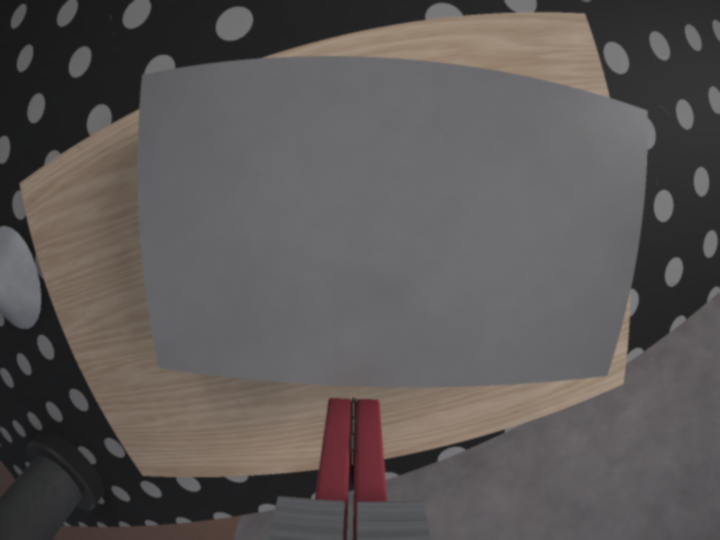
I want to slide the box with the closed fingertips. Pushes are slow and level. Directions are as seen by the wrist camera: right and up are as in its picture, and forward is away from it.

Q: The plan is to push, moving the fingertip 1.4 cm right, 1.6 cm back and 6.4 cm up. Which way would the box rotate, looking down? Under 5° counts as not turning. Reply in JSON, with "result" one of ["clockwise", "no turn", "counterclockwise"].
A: {"result": "no turn"}

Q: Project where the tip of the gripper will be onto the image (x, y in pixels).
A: (387, 278)

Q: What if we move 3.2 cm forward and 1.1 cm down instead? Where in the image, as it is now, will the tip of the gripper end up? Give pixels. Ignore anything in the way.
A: (354, 409)

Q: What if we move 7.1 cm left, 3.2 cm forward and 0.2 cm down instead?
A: (232, 390)

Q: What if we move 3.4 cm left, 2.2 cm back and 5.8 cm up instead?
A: (264, 293)
